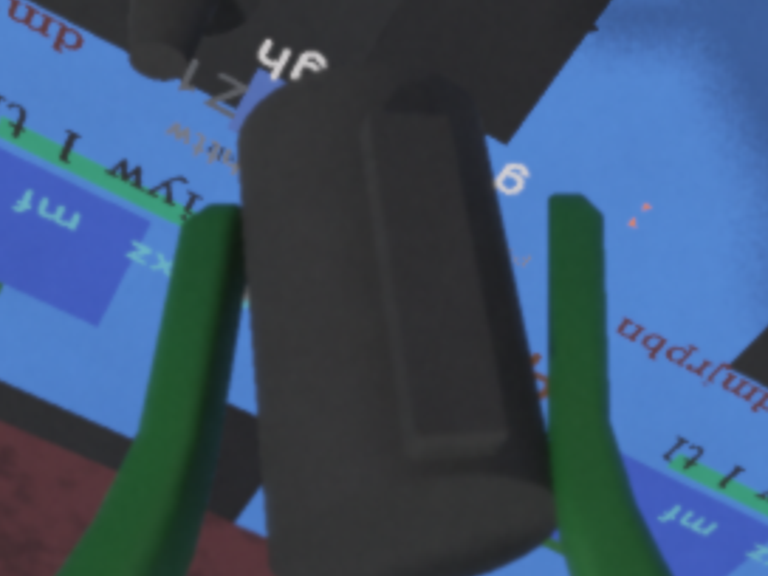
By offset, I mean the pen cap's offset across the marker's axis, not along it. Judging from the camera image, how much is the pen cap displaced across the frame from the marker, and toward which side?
15 mm toward the right
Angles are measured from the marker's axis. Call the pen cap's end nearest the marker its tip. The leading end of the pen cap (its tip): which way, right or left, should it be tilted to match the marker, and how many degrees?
Right, 11.1°
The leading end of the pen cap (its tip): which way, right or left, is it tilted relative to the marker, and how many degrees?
Left, 11.1°
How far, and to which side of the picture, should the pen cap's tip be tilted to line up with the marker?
11.1° to the right
